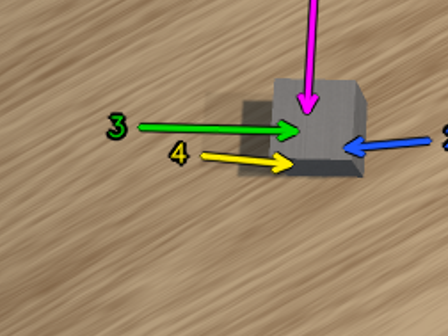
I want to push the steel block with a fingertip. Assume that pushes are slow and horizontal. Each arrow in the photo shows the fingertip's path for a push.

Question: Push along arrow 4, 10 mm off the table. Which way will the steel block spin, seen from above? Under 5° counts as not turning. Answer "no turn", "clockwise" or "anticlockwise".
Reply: anticlockwise
